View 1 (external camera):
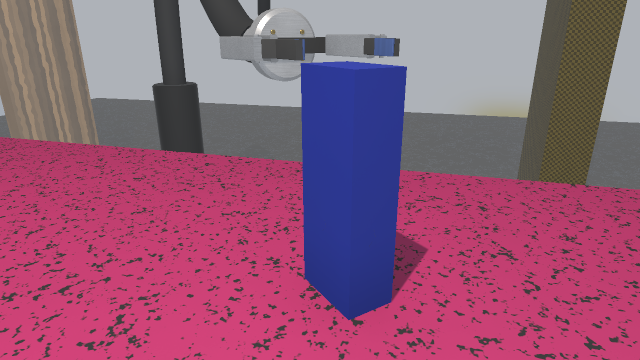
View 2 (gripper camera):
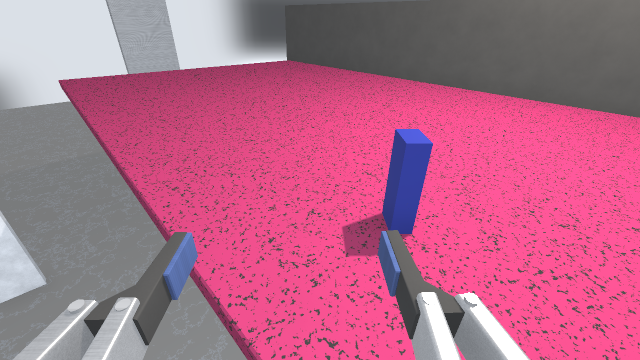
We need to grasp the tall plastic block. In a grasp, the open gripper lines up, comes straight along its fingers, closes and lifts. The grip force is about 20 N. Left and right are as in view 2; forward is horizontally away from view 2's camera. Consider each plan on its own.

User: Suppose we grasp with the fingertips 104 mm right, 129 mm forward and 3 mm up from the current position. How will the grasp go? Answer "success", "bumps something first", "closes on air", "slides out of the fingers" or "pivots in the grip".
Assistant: closes on air

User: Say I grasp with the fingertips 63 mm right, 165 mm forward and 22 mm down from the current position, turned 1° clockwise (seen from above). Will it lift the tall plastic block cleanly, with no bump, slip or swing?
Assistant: No.

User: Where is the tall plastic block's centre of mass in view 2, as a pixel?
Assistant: [403, 183]

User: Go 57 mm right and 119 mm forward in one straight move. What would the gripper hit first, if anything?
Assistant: Nothing

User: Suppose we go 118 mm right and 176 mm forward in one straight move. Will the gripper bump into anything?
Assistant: No.

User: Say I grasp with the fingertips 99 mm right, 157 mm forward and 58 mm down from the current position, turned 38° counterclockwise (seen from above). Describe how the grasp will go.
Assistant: It's held firmly, and lifts cleanly.

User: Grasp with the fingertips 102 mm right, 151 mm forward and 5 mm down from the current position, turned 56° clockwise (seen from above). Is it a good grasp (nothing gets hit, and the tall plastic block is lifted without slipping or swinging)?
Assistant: No

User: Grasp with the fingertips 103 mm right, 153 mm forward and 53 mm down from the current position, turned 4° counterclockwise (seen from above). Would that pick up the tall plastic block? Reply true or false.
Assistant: true

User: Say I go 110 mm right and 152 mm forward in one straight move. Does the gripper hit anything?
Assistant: No

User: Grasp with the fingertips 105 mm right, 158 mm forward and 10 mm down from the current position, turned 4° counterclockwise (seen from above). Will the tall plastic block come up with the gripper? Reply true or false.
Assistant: true

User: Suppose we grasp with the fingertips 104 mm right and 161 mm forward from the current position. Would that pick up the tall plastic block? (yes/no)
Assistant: yes

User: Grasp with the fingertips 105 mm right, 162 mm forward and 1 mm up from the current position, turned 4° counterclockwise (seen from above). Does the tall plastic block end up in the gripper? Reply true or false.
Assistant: true

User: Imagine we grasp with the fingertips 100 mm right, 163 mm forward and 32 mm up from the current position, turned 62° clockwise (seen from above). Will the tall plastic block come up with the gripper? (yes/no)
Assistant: no
